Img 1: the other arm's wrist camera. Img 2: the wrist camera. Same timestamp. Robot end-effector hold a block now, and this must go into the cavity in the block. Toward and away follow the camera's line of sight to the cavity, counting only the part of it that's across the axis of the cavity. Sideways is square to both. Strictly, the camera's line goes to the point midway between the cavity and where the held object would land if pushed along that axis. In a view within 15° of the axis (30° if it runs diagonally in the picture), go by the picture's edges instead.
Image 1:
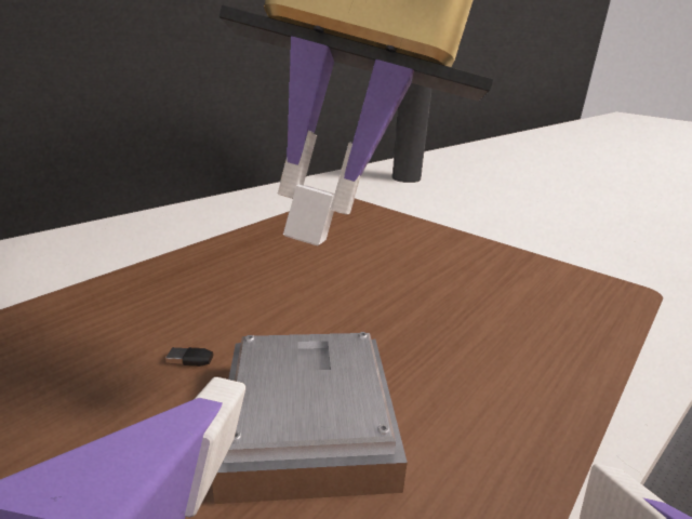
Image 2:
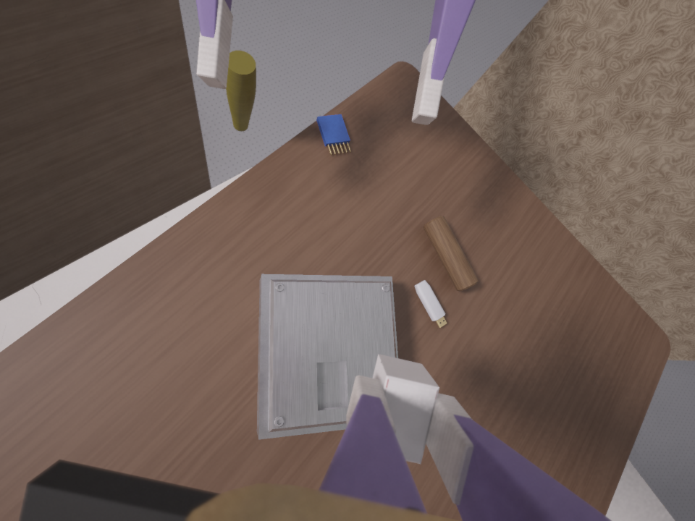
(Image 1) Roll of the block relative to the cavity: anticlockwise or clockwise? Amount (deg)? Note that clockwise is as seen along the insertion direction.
Clockwise, 13°
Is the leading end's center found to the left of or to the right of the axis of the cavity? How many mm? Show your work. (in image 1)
Leading end at (305, 238), cavity at (313, 355)
Gap along the axis ≈ 79.6 mm
Pushed straight in, it lands at (305, 360)
Its miss has a component of 7.9 px to the left
Scale that way ≈ 1.67 px/mm
Offset = 7.9 / 1.67 = 4.7 mm
Answer: Left, 4.7 mm
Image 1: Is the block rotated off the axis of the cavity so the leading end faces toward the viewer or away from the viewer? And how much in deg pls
Toward, 16°
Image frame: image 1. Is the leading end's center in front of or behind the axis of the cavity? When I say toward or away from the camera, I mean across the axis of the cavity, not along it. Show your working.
Image 1: leading end at (305, 238), cavity at (313, 355)
Image 2: leading end at (392, 389), cavity at (332, 385)
Let g be the gap along the axis, d the offset away from image 1's camera, and s the offset to the right in image 1
s ≈ -4.7 mm
In image 1 it looks 59.3 mm out along the axis: 0.78 g + 0.62 d + 0.01 s = 59.3
In image 2 it looks -6.5 mm across the axis (down is positive): 0.93 d + 0.37 s = -6.5
Solving: g = 80.2 mm, d = -5.1 mm
Answer: In front
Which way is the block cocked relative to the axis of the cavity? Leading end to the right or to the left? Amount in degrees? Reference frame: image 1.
Left, 15°
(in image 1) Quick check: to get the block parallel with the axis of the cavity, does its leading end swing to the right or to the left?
Right
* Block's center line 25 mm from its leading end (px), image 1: (318, 192)
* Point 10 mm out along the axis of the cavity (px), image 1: (313, 341)
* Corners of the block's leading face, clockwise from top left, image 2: (379, 355), (418, 364), (404, 423), (365, 415)
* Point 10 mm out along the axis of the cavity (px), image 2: (336, 386)
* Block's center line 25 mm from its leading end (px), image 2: (403, 419)
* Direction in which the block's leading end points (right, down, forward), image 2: [-0.02, -0.02, 1.00]
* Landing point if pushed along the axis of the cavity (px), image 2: (339, 376)
